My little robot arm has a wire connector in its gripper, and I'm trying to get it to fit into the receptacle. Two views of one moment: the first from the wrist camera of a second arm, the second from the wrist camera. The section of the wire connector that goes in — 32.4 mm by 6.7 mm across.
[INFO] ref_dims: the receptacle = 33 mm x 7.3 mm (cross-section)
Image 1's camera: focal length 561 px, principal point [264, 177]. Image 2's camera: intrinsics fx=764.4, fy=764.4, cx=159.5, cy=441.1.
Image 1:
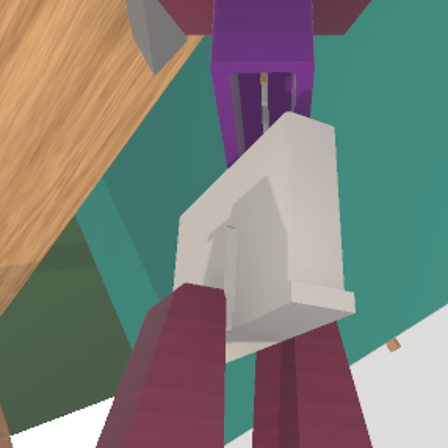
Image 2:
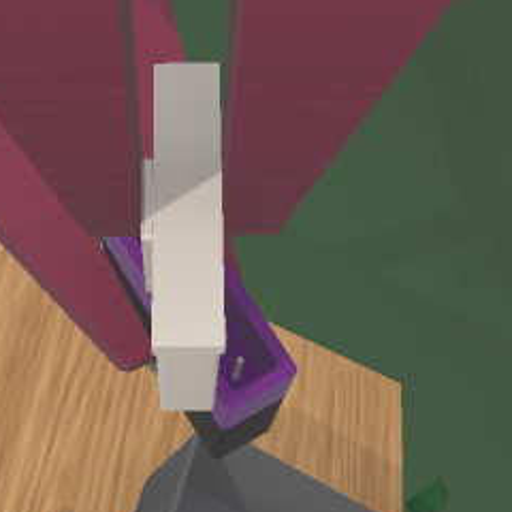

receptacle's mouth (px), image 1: [265, 149]
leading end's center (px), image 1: [246, 177]
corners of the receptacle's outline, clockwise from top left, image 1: [228, 72], [296, 72], [290, 200], [244, 200]
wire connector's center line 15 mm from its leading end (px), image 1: [243, 284]
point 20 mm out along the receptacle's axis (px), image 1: [265, 297]
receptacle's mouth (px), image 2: [193, 280]
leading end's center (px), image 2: [186, 294]
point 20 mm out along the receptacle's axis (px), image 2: [199, 198]
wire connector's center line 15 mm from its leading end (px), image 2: [187, 232]
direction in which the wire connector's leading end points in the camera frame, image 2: [0.03, 0.28, 0.96]
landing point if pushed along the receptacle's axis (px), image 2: [185, 304]
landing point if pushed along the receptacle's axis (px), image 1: [246, 158]
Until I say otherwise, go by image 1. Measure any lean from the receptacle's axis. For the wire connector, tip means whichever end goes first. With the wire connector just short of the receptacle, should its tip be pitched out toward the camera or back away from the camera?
Out toward the camera
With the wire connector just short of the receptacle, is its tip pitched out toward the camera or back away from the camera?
Back away from the camera
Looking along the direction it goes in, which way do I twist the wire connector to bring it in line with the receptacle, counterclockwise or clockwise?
Twist it 30° counterclockwise.
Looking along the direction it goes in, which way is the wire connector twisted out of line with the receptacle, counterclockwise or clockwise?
It's twisted 30° clockwise out of line.
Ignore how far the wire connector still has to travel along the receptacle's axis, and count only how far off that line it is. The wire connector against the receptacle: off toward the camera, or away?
away
